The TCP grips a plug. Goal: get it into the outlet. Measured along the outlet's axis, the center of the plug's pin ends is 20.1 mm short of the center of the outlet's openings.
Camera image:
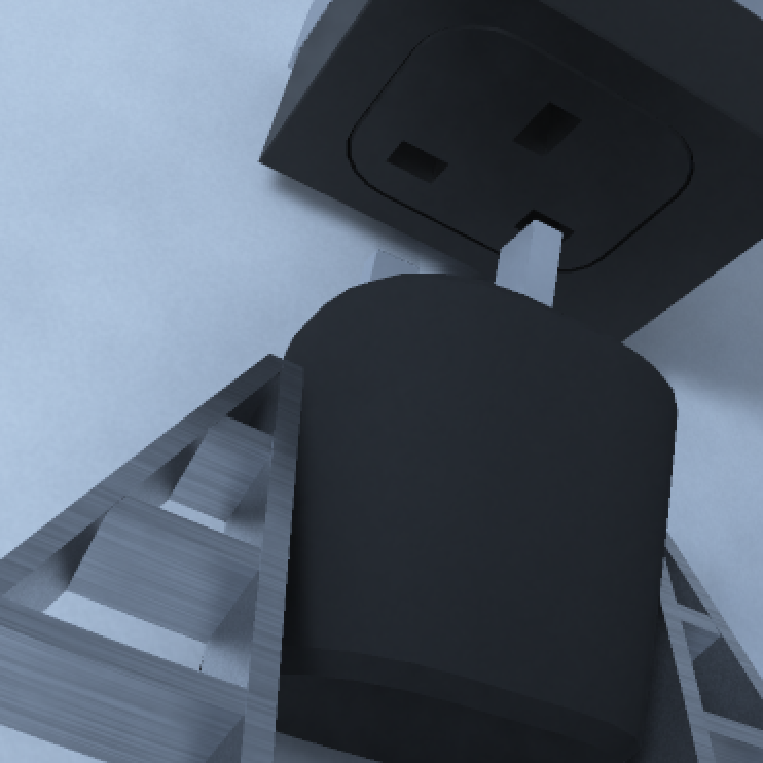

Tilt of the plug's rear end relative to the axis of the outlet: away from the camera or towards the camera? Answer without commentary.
Away

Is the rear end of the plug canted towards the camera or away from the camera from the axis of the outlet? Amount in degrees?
Away, 5°

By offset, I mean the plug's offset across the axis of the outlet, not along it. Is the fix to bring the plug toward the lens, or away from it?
Away from the lens, 1.1 mm.

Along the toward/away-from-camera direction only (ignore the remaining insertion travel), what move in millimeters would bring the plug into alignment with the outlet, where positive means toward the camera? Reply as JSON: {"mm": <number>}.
{"mm": -1.1}
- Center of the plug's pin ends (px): (500, 264)
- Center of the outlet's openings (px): (517, 160)
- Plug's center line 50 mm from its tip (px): (431, 637)
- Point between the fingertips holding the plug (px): (459, 476)
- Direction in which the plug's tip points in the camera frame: [0.20, -0.86, 0.47]
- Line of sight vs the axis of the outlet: 45°
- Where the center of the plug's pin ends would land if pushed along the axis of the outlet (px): (518, 155)
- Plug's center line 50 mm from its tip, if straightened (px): (436, 626)
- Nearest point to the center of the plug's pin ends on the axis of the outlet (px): (499, 269)
